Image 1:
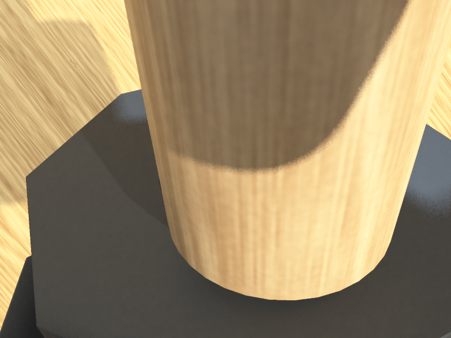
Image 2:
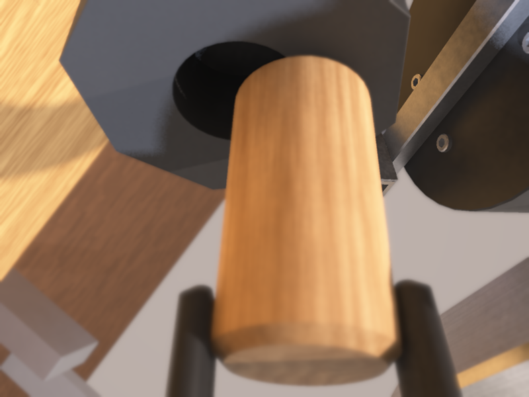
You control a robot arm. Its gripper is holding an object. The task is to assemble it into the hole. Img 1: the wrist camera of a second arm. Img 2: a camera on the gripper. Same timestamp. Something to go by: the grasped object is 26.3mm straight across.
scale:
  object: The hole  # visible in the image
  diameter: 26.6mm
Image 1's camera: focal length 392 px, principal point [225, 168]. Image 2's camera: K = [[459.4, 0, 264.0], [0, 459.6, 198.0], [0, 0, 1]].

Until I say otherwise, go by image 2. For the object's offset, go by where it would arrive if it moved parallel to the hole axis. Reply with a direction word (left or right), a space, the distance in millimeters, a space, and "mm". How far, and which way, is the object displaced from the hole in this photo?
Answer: right 12.4 mm
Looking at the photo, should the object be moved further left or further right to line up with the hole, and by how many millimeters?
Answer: Further left, 12.4 mm
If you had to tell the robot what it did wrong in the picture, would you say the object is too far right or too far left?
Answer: I'd say it's too far right.
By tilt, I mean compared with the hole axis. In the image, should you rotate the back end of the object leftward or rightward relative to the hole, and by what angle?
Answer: Rightward, 3°
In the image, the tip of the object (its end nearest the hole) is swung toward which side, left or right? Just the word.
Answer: right
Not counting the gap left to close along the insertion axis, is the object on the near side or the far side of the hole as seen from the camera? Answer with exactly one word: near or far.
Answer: far
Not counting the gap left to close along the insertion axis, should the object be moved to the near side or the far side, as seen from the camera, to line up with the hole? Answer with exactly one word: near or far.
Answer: near
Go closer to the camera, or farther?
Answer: Closer.
